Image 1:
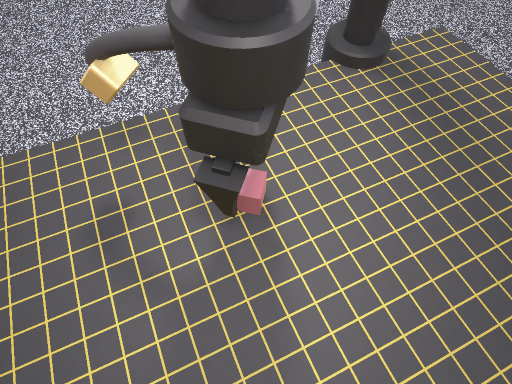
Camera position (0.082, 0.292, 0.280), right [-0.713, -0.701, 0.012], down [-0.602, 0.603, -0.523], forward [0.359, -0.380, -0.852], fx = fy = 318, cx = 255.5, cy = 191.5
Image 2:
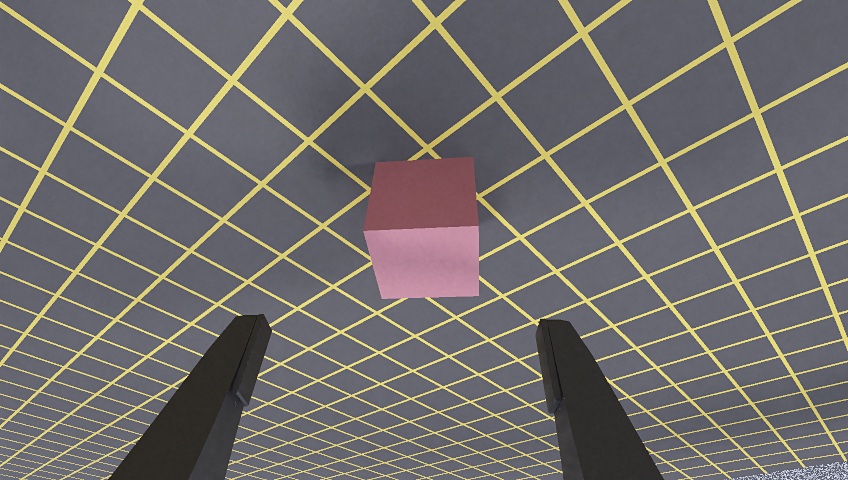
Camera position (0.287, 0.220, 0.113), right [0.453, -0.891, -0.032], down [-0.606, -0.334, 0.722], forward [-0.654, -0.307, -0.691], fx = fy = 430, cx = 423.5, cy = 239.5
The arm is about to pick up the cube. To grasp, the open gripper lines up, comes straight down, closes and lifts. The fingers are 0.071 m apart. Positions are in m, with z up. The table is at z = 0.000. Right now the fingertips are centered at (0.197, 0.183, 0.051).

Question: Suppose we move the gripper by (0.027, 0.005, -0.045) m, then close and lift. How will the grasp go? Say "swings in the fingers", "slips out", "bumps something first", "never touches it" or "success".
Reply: never touches it

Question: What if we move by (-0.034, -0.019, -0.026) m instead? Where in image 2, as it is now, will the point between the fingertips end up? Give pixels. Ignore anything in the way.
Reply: (414, 322)

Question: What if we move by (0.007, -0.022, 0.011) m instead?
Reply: (488, 373)

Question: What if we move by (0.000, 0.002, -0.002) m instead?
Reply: (395, 314)
